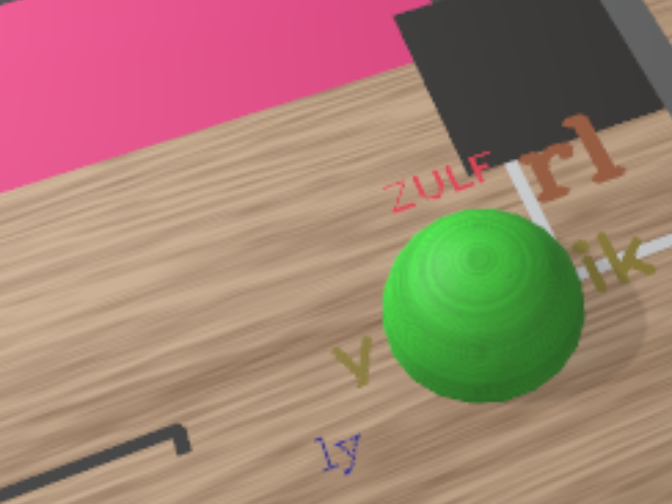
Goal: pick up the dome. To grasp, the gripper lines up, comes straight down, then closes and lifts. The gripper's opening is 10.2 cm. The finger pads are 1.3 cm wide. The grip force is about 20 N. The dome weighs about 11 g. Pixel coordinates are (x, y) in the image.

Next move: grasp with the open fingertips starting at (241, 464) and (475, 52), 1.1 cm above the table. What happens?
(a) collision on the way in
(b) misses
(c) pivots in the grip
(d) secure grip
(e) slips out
b
